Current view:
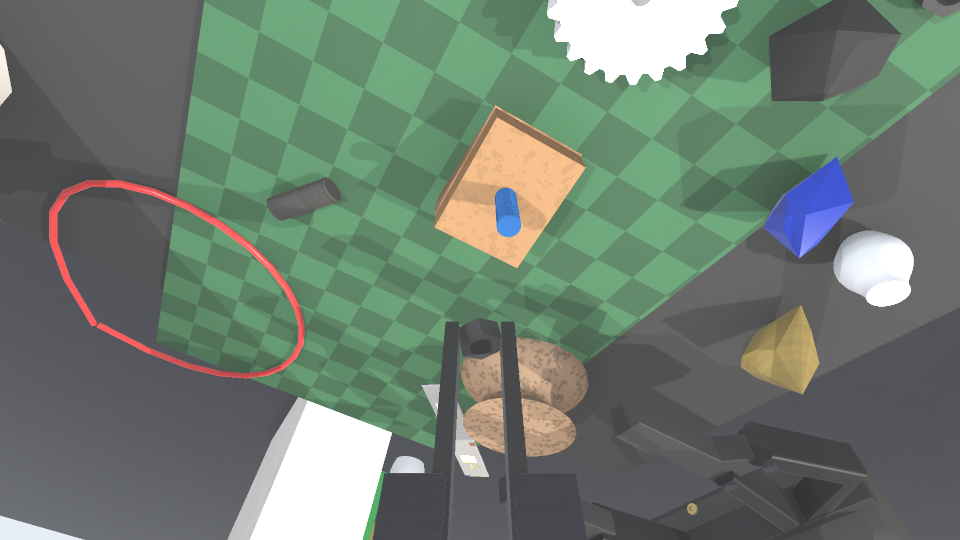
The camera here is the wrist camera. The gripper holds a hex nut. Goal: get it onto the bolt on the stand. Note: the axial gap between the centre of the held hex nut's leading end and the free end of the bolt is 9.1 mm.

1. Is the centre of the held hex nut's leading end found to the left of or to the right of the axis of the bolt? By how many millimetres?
11.5 mm left
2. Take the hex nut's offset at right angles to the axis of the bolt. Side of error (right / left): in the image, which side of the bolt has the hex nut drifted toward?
Left
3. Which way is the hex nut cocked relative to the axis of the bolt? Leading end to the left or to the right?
left
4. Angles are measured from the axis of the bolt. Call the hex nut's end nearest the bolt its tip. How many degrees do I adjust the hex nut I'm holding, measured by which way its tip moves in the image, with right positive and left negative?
11°
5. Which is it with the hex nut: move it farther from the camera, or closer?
Move it closer to the camera, 33.6 mm.
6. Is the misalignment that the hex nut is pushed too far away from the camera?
Yes
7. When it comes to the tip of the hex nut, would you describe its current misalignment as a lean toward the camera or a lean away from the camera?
Toward
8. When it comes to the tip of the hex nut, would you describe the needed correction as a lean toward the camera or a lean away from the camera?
Away
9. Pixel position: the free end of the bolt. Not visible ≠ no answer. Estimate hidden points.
[508, 226]
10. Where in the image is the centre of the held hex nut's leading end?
[477, 330]
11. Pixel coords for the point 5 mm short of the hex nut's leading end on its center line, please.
[480, 342]
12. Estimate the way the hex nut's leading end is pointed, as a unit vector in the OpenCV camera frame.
[-0.20, -0.72, 0.67]
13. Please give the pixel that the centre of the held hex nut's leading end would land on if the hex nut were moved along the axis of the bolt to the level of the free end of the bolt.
[477, 315]
